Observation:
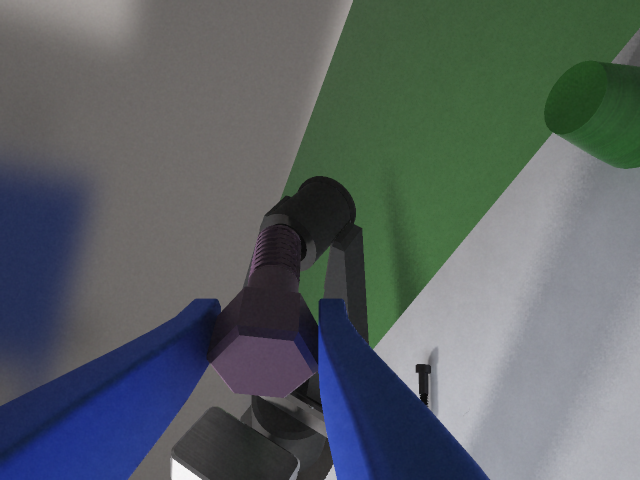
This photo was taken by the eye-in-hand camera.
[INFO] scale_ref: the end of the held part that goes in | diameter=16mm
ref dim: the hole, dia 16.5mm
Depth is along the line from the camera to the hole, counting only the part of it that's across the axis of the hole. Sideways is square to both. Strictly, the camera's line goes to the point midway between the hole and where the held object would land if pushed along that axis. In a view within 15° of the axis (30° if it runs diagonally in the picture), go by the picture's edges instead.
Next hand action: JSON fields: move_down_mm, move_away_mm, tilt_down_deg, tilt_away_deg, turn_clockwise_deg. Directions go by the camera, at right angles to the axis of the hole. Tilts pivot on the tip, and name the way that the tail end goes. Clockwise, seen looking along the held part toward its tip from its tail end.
{"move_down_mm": 2.2, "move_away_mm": 2.5, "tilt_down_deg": -22, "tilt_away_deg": 19, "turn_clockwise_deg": 0}
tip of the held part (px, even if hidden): (279, 242)
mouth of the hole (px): (287, 243)
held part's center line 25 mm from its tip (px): (272, 290)
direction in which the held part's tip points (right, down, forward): [0.00, -0.56, 0.83]
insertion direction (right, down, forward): [0.48, -0.49, 0.73]
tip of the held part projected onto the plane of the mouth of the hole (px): (286, 235)
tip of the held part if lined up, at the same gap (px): (279, 250)
